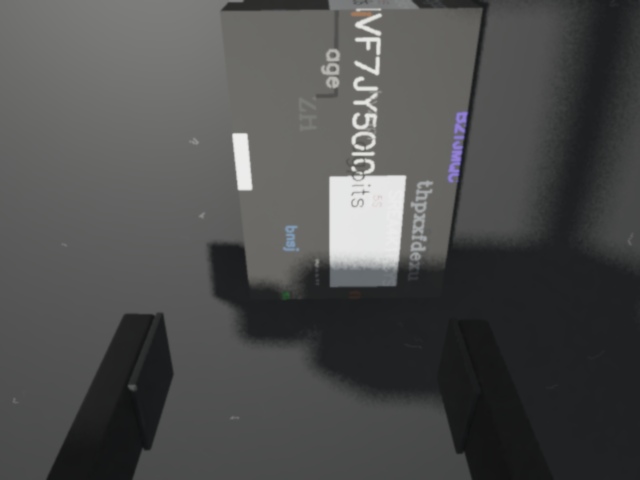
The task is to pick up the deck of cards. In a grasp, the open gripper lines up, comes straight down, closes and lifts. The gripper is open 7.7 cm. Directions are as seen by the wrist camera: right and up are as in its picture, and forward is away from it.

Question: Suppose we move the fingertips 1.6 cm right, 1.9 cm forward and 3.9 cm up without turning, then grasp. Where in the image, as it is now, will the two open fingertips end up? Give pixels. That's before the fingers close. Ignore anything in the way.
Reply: (236, 208) and (478, 213)

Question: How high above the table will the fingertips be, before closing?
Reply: 1.0 cm

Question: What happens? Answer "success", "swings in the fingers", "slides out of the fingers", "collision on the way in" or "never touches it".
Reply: success
